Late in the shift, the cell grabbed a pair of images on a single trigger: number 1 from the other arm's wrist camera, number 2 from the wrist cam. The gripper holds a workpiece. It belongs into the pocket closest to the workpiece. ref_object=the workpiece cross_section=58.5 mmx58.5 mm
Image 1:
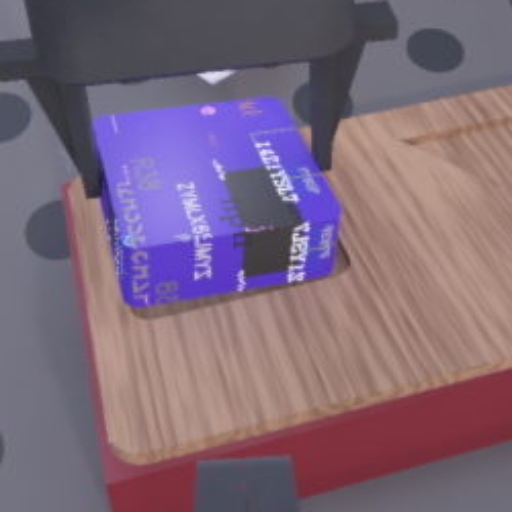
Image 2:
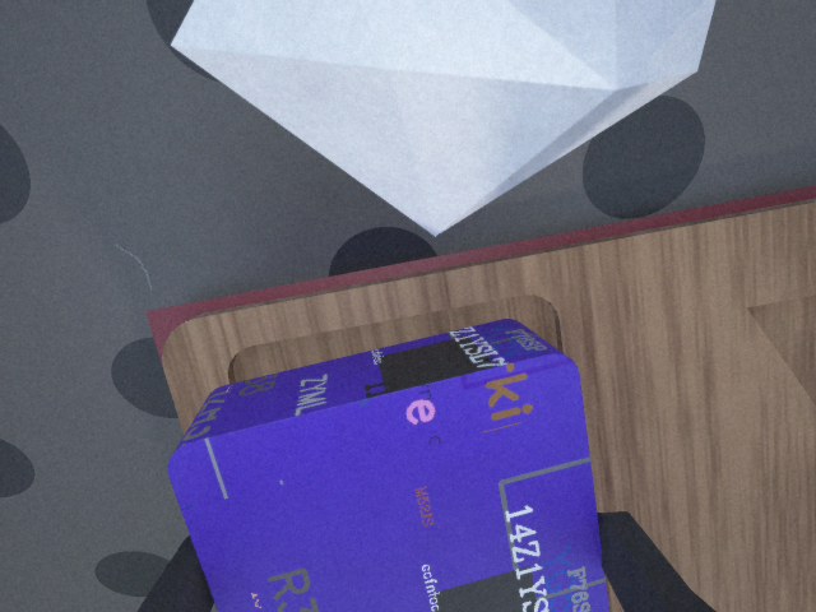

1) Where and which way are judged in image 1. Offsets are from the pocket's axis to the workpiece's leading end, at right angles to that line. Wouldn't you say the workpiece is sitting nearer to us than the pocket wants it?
Yes
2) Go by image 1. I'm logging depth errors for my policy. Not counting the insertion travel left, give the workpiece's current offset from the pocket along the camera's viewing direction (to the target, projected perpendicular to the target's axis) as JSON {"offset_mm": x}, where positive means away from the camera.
{"offset_mm": -2.4}
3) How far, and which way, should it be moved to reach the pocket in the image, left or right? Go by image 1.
3.5 mm right
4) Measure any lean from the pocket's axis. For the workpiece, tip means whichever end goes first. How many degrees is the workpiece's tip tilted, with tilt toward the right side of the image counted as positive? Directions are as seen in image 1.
-6°
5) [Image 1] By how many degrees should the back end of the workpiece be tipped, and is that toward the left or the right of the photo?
6°, toward the left.
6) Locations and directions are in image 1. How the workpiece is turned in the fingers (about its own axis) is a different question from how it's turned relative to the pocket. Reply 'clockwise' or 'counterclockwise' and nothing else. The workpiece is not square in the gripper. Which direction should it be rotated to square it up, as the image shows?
clockwise
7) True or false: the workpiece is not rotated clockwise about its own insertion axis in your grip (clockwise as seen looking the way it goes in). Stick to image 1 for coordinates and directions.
True
